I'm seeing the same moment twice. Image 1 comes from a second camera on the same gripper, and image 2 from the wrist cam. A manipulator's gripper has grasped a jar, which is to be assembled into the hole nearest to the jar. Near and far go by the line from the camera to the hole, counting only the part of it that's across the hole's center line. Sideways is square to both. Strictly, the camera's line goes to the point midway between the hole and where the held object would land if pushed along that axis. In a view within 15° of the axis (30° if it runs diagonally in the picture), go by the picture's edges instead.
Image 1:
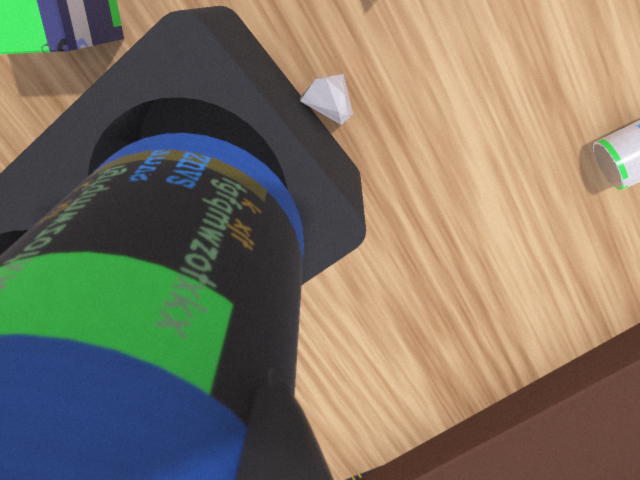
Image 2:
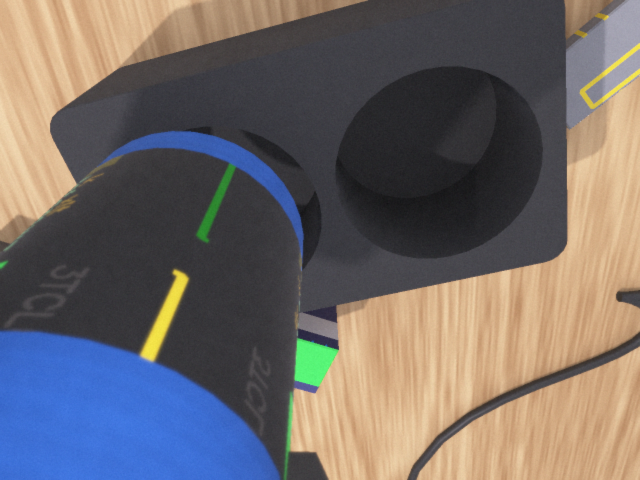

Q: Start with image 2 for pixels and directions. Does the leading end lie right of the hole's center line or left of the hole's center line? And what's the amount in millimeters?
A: 6.7 mm left
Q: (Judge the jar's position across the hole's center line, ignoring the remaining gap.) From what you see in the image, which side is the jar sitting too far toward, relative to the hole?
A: The left
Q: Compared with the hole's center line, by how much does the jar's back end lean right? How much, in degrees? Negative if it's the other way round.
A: -2
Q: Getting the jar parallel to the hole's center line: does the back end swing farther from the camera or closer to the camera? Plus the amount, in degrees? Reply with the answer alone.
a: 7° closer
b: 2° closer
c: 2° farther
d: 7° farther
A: c
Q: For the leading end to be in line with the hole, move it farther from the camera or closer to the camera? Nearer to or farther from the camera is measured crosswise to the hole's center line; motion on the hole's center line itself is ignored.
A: Farther
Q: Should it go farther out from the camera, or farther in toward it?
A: Farther out from the camera, 4.0 mm.
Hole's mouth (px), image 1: (188, 199)
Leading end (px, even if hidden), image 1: (194, 237)
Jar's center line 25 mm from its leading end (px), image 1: (172, 285)
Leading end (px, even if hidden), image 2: (194, 236)
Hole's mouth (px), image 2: (223, 221)
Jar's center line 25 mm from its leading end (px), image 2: (172, 283)
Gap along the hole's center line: 20.2 mm
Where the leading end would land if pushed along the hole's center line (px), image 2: (206, 204)
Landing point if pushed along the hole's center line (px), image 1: (210, 210)
